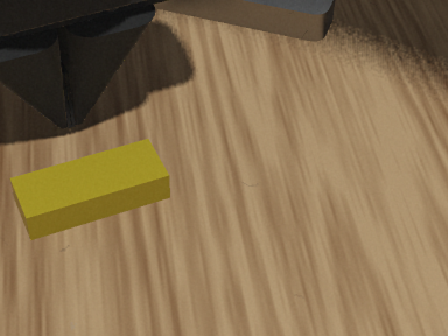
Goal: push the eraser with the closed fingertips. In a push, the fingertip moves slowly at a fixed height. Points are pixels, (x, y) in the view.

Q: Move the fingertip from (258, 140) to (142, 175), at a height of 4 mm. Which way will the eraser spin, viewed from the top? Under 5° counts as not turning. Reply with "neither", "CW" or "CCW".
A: neither

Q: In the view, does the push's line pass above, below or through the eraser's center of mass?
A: Through it

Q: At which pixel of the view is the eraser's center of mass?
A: (91, 188)

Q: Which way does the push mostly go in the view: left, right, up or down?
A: left
